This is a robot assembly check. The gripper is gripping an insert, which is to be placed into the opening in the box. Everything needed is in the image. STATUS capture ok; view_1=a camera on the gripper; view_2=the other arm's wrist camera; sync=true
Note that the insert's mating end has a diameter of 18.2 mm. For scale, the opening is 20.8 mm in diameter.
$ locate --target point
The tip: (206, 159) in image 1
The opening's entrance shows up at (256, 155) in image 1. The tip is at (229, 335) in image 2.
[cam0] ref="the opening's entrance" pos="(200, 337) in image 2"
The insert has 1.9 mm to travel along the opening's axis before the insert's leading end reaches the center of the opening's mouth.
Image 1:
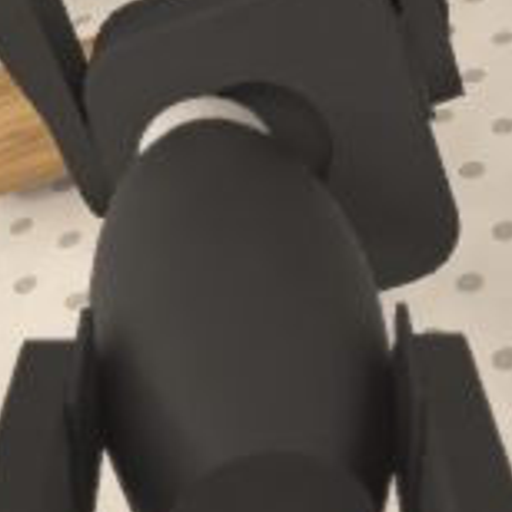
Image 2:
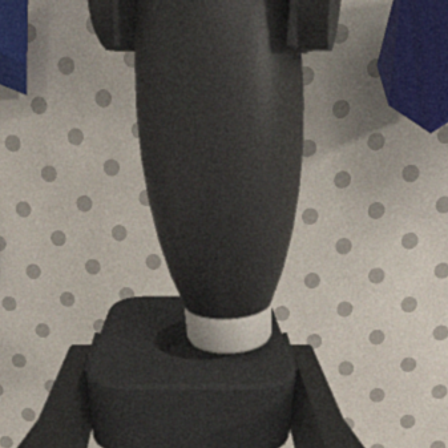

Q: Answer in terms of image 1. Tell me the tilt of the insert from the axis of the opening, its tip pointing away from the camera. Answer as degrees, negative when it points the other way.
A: +1
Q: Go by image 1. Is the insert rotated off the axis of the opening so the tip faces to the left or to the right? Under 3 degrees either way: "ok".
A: left
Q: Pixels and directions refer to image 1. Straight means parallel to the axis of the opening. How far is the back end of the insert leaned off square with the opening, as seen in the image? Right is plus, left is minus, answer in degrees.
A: 4°
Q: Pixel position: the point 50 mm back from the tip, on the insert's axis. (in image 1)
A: (240, 362)
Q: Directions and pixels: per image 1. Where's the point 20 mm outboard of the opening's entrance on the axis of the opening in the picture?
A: (262, 224)
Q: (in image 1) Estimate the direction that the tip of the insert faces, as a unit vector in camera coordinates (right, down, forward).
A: [-0.12, -0.48, 0.87]
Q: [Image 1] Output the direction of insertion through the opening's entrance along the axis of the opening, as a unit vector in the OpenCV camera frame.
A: [-0.05, -0.50, 0.86]
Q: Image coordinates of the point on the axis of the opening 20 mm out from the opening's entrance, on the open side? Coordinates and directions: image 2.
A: (201, 251)
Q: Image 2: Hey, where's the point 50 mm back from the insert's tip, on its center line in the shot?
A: (217, 81)
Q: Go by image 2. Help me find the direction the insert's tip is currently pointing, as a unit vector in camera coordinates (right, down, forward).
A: [0.07, 0.91, 0.41]
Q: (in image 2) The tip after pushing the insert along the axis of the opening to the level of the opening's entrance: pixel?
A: (229, 342)
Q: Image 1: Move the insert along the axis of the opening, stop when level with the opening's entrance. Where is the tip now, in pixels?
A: (206, 153)
